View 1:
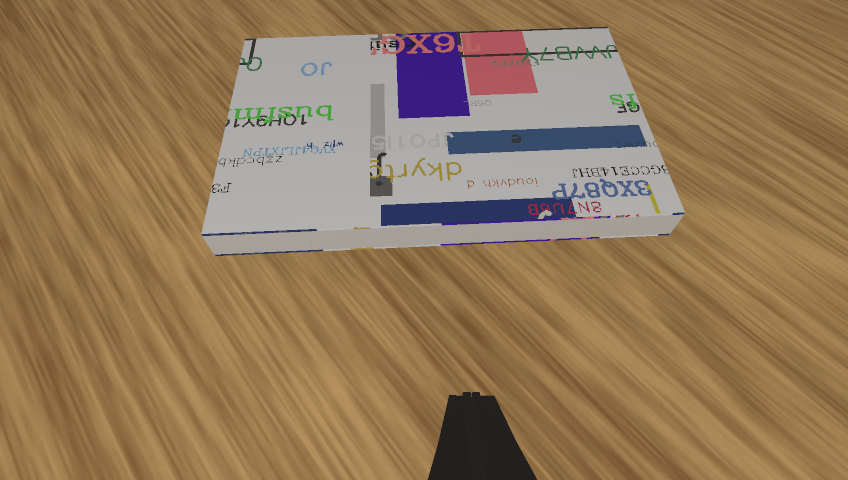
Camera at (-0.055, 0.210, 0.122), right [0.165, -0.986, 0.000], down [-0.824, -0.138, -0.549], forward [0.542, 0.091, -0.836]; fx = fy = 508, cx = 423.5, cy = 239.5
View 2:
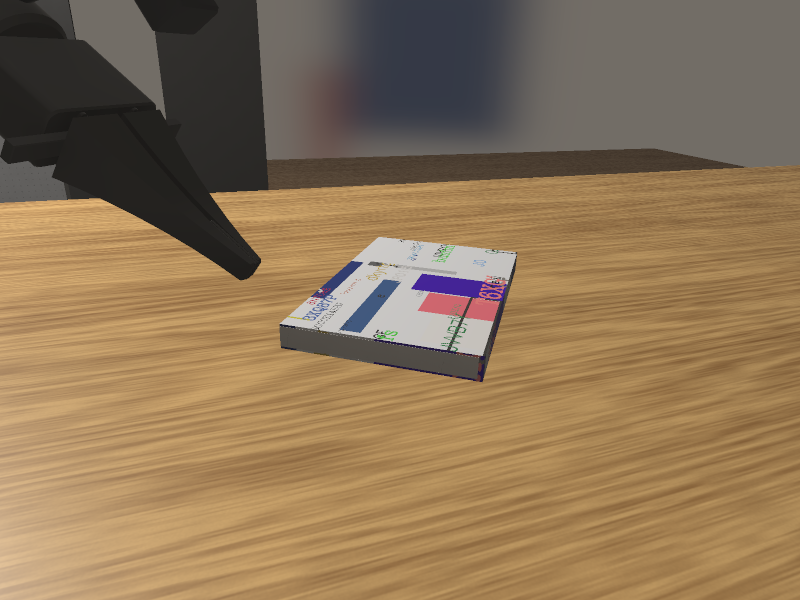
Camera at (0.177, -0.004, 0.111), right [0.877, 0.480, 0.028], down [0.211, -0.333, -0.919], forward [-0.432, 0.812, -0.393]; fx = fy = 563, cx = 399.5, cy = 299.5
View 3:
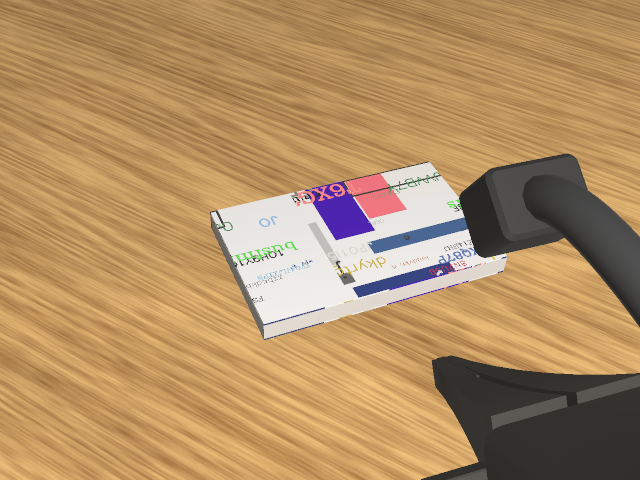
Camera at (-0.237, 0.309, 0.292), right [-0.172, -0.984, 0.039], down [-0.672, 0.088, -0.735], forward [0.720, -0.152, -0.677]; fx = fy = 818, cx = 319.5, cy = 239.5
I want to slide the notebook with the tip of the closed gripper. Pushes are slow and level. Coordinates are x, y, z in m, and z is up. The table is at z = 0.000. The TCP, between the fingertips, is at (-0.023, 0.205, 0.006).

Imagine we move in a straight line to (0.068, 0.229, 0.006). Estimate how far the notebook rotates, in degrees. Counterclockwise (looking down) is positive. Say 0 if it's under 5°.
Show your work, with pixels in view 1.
The push goes from (470, 413) to (431, 119).
In view 1, it goes mostly up.
The center of mass is at (435, 127).
The push's line passes through the center of mass.
Pushing up, through the center of mass, slides it with almost no turn.
Answer: 0

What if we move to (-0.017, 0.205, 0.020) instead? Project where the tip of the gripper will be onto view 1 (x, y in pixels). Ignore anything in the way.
(478, 366)
